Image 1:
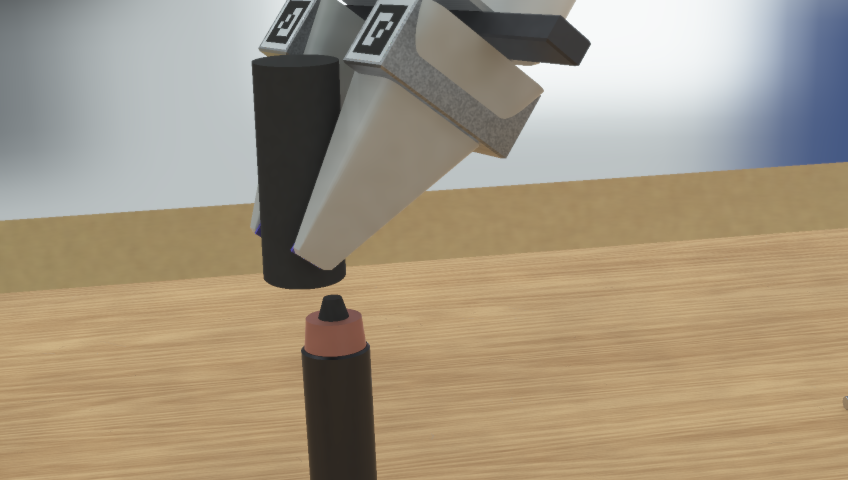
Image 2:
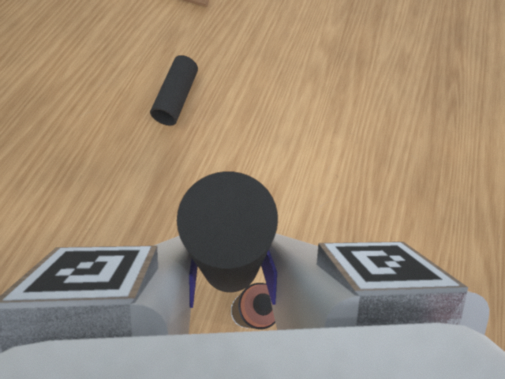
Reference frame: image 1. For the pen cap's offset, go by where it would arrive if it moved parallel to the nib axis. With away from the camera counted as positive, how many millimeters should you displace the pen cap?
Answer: 16.9 mm
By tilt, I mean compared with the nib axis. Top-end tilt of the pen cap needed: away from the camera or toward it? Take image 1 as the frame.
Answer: The top end needs tilting 3° away from the camera.
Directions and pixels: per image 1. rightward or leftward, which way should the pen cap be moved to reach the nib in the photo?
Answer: rightward
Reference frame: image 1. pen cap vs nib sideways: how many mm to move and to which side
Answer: 6.3 mm, right
